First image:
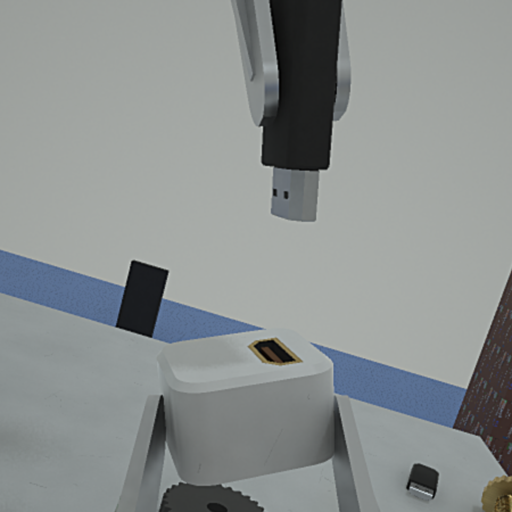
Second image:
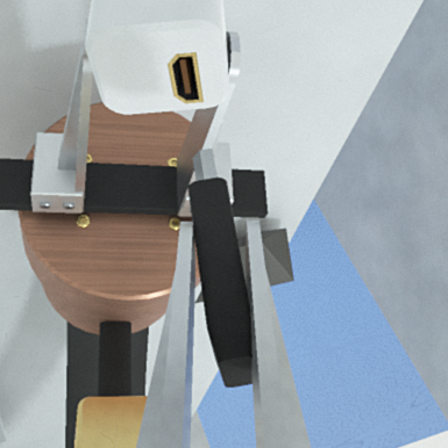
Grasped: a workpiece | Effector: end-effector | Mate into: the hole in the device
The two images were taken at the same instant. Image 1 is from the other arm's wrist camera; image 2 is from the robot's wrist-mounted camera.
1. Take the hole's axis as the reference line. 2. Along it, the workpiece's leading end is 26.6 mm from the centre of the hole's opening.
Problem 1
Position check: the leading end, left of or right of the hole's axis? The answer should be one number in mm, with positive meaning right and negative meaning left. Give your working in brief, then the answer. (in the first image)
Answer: Leading end at (290, 217), hole at (272, 351)
Gap along the axis ≈ 26.6 mm
Pushed straight in, it lands at (296, 351)
Its miss has a component of 23.9 px right
Scale that way ≈ 5.0 px/mm
Offset = 23.9 / 5.0 = 4.8 mm
=> 4.8
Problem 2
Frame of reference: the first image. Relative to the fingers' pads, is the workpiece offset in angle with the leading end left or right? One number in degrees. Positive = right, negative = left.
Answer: -7
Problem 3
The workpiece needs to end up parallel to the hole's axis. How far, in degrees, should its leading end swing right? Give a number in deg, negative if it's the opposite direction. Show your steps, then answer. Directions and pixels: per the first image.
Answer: Leading end at (290, 217)
30 mm back along its center line: (301, 43)
If it were straight, that would be at (283, 42)
The difference has a component of 18.2 px right
At about 5.78 px/mm, that's 18.2 / 5.78 = 3.1 mm
Its back end leans asin(3.1 / 30) = 6° that way, so its leading end points left
=> 6
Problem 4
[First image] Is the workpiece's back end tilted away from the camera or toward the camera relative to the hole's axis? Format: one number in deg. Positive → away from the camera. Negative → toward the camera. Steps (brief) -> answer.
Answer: Leading end at (290, 217)
30 mm back along its center line: (301, 43)
If it were straight, that would be at (283, 42)
The difference has a component of 0.8 px away from the camera
At about 0.72 px/mm, that's 0.8 / 0.72 = 1.1 mm
Its back end leans asin(1.1 / 30) = 2° that way, so its leading end points toward the camera
=> 2
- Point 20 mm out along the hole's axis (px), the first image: (266, 253)
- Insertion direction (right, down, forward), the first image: [0.06, 0.95, 0.31]
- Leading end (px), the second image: (205, 169)
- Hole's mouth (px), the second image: (185, 79)
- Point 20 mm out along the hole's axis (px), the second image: (184, 141)
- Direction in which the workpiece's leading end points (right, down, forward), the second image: [-0.14, -0.76, 0.64]
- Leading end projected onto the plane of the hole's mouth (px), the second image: (204, 84)
